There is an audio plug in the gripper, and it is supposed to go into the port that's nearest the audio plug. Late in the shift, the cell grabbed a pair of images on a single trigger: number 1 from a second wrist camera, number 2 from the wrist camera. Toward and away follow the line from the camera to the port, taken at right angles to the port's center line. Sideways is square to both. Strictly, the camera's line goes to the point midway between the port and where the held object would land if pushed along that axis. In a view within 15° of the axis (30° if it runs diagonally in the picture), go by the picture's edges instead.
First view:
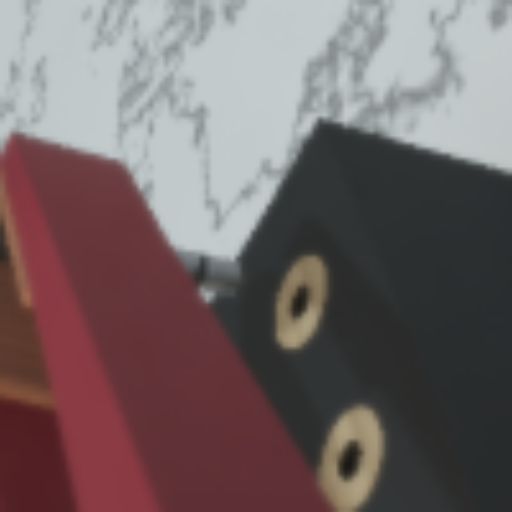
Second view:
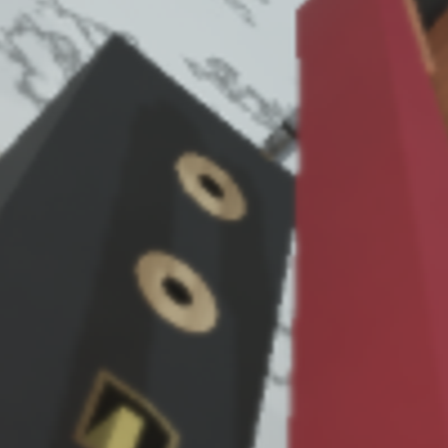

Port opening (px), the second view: x=211, y=187

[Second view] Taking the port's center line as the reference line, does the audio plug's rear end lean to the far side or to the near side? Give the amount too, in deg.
Can't tell exactly from this view: somewhere between 17.0° to the near side and 17.0° to the far side. A closer look or another angle would help.
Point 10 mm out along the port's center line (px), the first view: x=215, y=282

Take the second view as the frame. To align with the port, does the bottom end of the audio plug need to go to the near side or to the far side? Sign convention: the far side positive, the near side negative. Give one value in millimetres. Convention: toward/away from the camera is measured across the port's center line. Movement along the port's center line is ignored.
1
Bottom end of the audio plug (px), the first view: x=238, y=279
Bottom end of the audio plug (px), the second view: x=270, y=156
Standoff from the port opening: 9 mm
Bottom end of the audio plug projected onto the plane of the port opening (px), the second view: x=222, y=202
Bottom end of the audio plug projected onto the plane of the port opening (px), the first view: x=312, y=297
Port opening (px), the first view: x=300, y=302

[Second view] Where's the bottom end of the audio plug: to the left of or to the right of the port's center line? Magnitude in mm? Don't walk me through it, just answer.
Right, 2 mm
